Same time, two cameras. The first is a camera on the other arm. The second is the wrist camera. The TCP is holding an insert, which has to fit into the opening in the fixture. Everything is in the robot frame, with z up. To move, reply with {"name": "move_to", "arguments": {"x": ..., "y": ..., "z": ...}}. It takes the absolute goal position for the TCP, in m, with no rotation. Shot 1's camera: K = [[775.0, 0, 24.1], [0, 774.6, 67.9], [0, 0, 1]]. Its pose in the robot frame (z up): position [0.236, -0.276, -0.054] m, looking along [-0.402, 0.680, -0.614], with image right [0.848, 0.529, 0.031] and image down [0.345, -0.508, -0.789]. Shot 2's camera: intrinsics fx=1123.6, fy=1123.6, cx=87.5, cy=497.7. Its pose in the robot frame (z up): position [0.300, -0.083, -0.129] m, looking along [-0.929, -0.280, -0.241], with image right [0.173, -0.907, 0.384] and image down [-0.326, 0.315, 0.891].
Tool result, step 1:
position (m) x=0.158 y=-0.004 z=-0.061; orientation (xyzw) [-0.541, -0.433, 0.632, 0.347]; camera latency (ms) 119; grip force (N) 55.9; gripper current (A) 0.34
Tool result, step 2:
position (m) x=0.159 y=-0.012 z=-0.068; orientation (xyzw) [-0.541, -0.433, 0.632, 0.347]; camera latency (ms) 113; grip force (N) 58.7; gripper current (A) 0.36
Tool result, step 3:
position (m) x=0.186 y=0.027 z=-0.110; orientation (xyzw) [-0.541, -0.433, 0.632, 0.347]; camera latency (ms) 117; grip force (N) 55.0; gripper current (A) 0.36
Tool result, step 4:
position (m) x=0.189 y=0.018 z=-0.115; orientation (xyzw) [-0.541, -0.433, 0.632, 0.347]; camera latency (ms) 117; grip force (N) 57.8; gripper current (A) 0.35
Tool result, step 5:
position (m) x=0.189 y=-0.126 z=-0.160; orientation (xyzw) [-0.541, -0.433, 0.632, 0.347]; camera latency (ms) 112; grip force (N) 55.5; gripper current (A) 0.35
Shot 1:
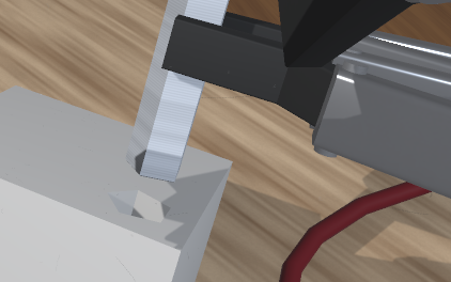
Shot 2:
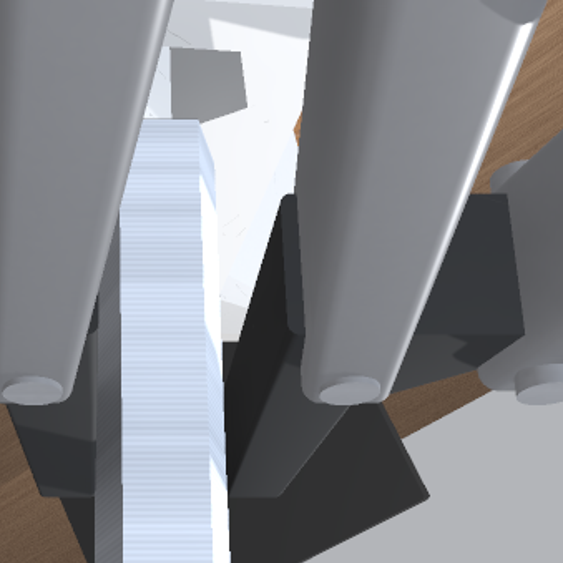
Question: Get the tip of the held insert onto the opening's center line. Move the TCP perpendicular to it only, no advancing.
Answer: {"name": "move_to", "arguments": {"x": 0.189, "y": -0.129, "z": -0.159}}
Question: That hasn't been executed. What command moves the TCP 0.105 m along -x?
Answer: {"name": "move_to", "arguments": {"x": 0.084, "y": -0.126, "z": -0.160}}
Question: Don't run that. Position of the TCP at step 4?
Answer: x=0.189 y=0.018 z=-0.115
